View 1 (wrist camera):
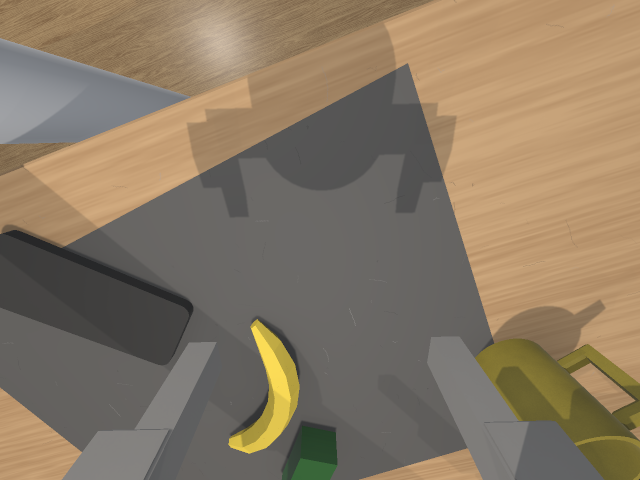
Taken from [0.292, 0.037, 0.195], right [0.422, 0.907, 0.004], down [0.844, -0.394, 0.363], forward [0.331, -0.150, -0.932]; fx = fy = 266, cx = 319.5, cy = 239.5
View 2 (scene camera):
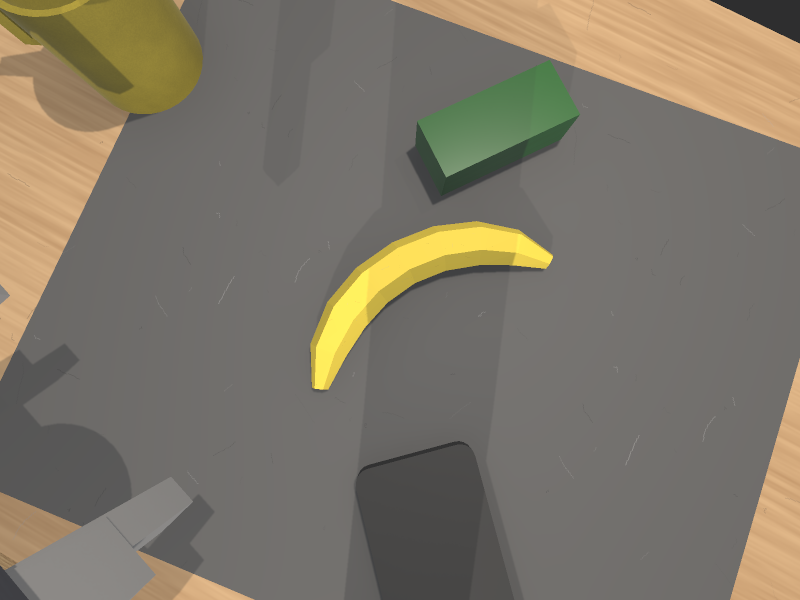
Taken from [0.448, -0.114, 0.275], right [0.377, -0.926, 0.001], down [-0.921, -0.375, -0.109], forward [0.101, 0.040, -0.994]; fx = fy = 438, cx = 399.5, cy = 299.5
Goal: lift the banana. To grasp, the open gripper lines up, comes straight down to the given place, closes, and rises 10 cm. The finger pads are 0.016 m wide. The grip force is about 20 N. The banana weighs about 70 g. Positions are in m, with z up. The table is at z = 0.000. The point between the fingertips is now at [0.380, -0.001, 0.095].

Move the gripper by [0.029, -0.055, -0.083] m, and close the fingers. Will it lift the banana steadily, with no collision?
No.

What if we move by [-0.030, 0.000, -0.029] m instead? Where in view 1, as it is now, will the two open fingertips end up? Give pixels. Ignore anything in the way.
[209, 273] and [391, 268]

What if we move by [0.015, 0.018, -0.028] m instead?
[276, 323] and [446, 320]

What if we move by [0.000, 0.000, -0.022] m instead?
[234, 322] and [412, 318]

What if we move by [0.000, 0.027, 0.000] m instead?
[269, 333] and [483, 328]
